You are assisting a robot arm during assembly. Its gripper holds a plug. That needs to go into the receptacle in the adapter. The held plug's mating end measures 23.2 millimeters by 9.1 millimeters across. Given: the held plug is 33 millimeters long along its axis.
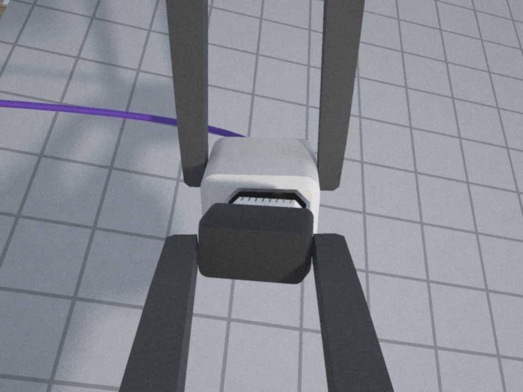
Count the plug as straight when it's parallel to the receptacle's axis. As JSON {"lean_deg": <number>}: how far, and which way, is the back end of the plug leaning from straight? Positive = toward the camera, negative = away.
{"lean_deg": 15}

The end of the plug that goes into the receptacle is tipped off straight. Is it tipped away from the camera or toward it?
away

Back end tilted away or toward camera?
toward

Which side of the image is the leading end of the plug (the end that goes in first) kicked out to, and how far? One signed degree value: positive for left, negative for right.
-5°

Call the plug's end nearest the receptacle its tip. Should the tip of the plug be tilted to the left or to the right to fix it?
The tip should be tilted to the left.
